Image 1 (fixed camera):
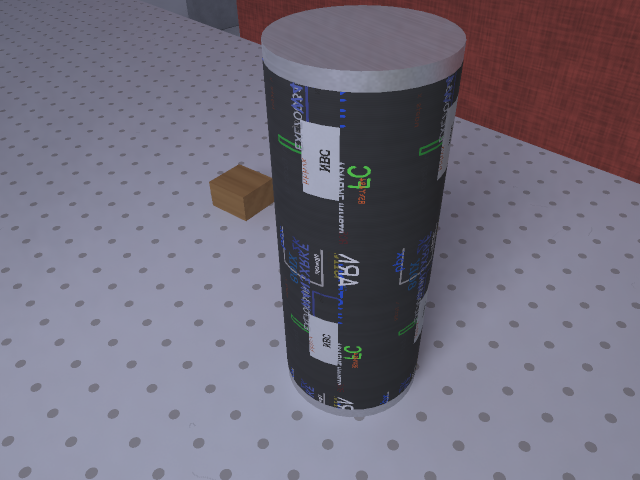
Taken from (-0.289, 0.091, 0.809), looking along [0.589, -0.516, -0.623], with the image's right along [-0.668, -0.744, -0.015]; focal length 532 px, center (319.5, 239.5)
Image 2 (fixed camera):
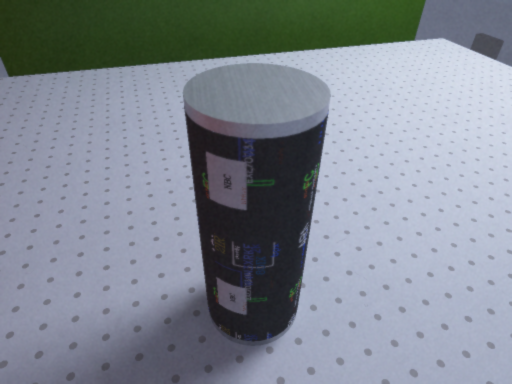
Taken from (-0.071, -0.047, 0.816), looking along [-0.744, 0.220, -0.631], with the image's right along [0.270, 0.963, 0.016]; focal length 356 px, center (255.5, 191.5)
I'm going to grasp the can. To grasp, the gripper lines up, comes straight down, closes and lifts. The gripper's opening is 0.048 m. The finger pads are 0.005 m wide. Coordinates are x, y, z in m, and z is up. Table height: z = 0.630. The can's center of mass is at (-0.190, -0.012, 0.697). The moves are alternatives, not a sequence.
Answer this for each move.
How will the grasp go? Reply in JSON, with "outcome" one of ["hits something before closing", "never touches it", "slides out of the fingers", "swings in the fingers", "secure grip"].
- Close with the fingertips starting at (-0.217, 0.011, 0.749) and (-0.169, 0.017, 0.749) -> {"outcome": "slides out of the fingers"}
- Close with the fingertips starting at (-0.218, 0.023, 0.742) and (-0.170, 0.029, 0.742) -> {"outcome": "never touches it"}
